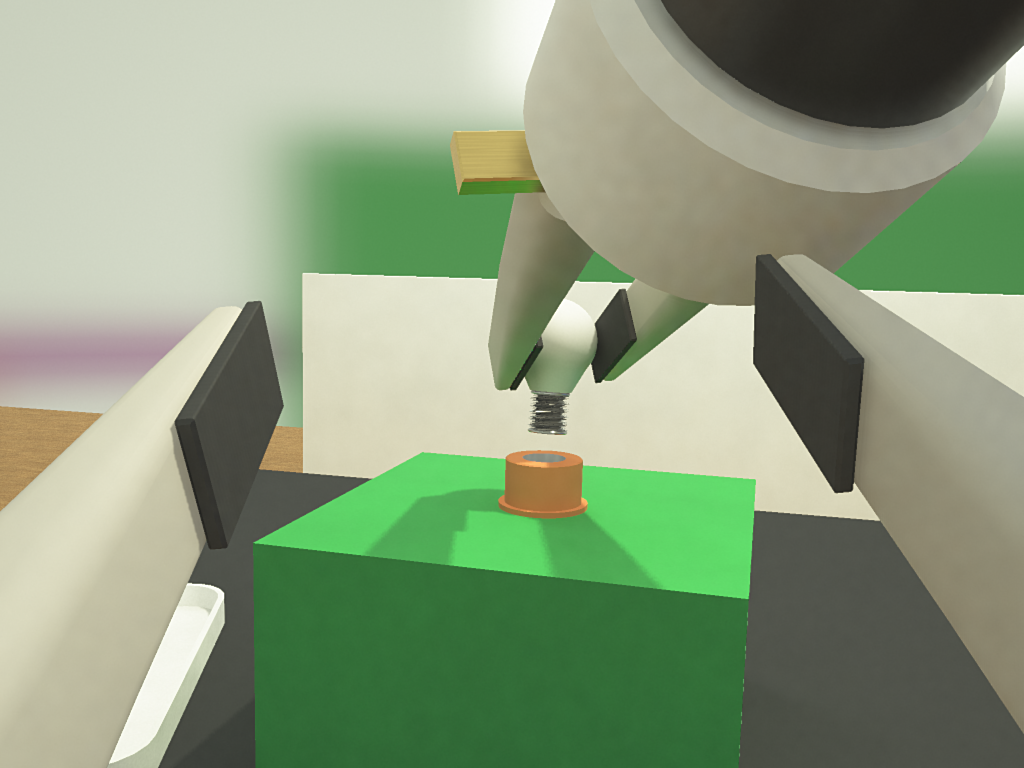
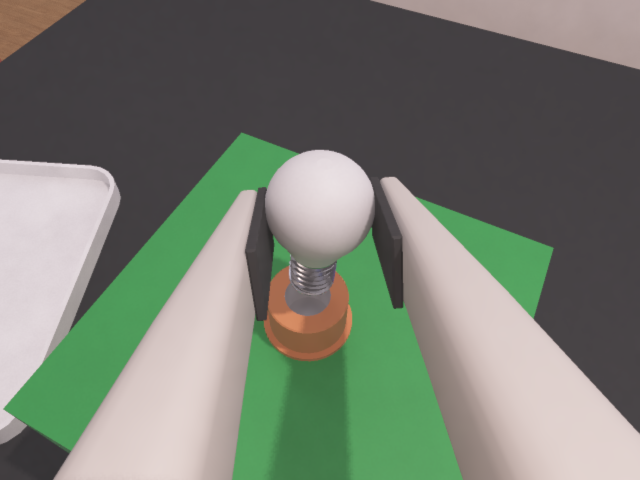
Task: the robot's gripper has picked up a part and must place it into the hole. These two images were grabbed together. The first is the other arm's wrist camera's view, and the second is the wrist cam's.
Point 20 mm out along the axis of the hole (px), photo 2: (307, 260)
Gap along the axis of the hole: 8 mm
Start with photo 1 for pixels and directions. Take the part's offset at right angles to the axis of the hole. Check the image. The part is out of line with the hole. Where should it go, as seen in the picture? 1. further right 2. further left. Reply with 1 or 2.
2
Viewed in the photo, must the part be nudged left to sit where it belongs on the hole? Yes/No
Yes
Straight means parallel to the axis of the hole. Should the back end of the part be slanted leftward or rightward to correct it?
It should be slanted leftward.
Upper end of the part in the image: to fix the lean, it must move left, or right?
left
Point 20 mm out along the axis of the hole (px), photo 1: (545, 399)
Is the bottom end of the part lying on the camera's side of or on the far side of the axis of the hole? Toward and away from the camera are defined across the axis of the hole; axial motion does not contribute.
Far side
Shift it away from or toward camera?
Toward
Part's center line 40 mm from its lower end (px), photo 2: (323, 180)
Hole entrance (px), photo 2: (307, 295)
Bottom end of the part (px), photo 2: (311, 278)
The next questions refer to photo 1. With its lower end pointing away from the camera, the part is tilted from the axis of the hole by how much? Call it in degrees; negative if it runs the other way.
-6
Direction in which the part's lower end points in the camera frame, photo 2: [-0.09, 0.66, 0.75]
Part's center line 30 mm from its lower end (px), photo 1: (554, 344)
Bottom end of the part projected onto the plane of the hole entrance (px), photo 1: (546, 457)
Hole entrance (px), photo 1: (544, 457)
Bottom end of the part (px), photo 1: (547, 432)
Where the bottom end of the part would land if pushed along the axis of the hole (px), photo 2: (311, 292)
